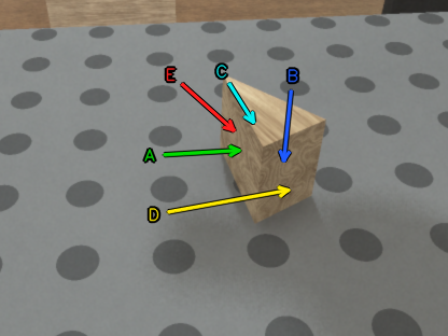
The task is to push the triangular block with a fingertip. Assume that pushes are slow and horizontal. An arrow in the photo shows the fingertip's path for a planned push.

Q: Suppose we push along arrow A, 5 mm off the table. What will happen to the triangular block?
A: It slides, and turns clockwise by about 50° (seen from above).
